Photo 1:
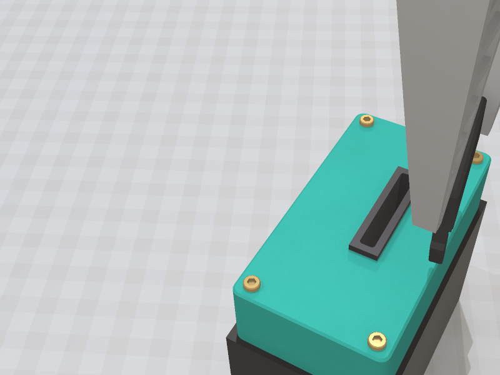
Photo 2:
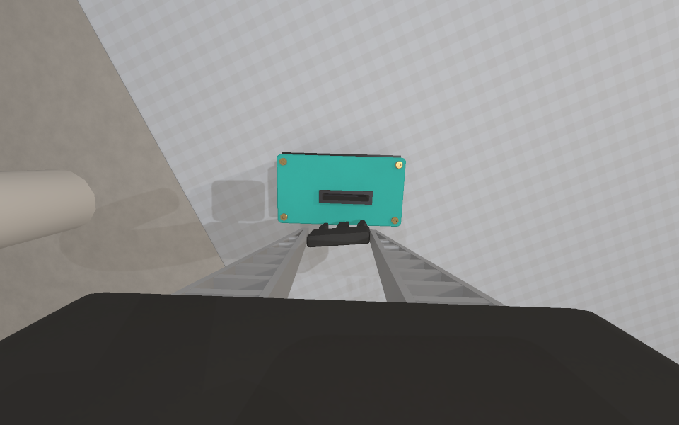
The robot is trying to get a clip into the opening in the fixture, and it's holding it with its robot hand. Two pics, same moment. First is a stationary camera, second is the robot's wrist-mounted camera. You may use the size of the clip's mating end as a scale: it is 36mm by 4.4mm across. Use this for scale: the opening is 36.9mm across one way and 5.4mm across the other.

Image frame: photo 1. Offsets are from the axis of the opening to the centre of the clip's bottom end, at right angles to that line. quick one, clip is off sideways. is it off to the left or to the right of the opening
to the right
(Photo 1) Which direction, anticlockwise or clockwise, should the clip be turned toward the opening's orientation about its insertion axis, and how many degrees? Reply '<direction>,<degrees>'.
clockwise,8
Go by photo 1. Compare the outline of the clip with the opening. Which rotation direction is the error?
Counterclockwise
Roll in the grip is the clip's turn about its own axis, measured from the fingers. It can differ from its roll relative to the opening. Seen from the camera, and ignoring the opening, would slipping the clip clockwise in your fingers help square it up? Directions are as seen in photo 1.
Yes
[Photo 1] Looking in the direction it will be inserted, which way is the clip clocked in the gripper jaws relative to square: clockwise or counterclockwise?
Counterclockwise
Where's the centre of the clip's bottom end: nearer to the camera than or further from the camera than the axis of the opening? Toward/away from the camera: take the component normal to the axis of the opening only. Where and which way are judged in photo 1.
Nearer
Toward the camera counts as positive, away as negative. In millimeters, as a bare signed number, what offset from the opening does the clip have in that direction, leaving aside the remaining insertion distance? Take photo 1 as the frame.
5.5
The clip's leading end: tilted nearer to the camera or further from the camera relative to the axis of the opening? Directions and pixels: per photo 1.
Further
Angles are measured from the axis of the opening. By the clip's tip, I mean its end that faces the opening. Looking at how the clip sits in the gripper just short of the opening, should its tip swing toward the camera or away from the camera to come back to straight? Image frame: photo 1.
Its tip should swing 7° toward the camera.
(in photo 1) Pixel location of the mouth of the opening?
(388, 208)
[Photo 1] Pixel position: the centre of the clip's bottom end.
(446, 222)
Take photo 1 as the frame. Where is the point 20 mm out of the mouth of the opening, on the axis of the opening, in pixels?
(394, 168)
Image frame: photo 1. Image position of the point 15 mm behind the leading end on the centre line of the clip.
(451, 195)
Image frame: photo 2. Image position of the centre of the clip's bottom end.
(344, 224)
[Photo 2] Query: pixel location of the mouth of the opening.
(345, 197)
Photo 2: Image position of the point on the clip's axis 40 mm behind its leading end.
(337, 239)
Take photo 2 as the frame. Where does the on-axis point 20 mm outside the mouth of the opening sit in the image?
(346, 201)
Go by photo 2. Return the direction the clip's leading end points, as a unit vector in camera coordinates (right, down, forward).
[0.14, -0.18, 0.97]
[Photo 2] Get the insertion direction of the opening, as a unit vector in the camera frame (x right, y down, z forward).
[0.02, -0.19, 0.98]
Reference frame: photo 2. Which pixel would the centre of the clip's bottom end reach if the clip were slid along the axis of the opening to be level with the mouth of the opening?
(344, 222)
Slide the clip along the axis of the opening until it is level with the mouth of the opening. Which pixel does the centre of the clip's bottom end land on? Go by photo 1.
(444, 231)
